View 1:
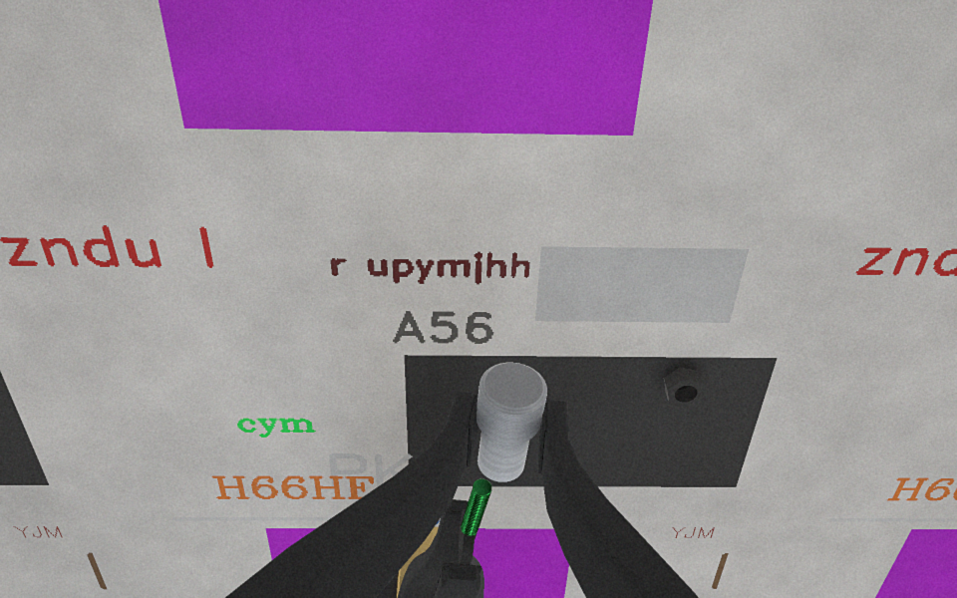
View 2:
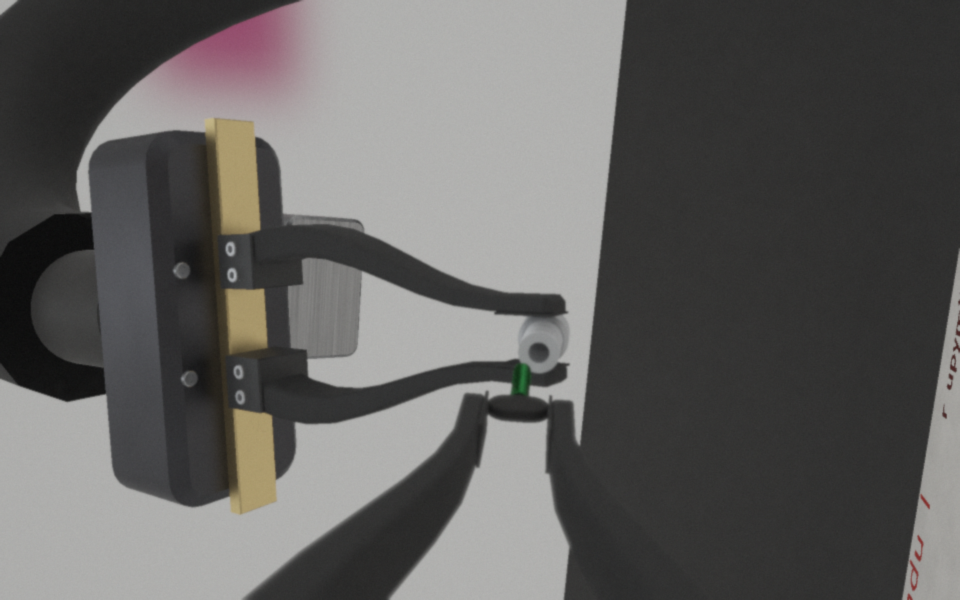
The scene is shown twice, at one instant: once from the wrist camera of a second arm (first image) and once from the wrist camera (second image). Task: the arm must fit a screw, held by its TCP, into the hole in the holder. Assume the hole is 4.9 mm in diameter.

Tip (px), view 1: [482, 487]
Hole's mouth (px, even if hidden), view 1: [501, 462]
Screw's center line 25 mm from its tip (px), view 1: [464, 543]
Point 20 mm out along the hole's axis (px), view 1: [492, 515]
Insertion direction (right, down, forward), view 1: [0.08, -0.72, -0.69]
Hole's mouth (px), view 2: [538, 352]
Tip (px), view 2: [522, 370]
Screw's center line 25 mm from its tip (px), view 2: [517, 414]
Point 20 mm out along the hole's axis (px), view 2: [531, 375]
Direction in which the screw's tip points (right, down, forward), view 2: [0.09, -0.25, 0.96]
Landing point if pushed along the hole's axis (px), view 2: [524, 365]
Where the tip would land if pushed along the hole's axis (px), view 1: [484, 474]

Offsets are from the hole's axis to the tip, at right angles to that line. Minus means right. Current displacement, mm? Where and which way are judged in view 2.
3 mm

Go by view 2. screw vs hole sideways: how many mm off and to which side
3 mm, left

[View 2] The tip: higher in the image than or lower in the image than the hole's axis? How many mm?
Lower, 3 mm

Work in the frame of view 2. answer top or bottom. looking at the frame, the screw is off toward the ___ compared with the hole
bottom

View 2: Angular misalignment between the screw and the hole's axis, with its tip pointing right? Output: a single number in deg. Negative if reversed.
-3

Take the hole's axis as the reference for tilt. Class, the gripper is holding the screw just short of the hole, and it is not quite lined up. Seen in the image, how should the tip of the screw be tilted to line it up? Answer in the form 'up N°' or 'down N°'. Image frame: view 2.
down 5°

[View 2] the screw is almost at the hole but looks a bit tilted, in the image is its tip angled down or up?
its tip is angled up.

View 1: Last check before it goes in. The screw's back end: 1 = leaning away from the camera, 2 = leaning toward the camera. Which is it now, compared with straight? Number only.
1
